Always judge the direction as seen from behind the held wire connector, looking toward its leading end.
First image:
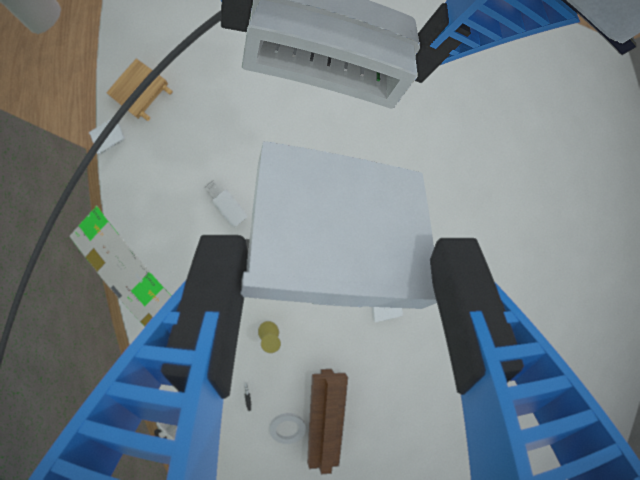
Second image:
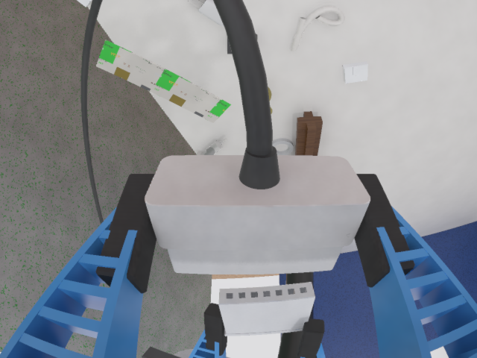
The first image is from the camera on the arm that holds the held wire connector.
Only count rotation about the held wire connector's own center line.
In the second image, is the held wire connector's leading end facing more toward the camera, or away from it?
toward
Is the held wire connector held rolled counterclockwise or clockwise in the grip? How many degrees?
clockwise, 16°
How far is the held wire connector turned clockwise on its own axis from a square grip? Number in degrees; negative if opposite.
+16
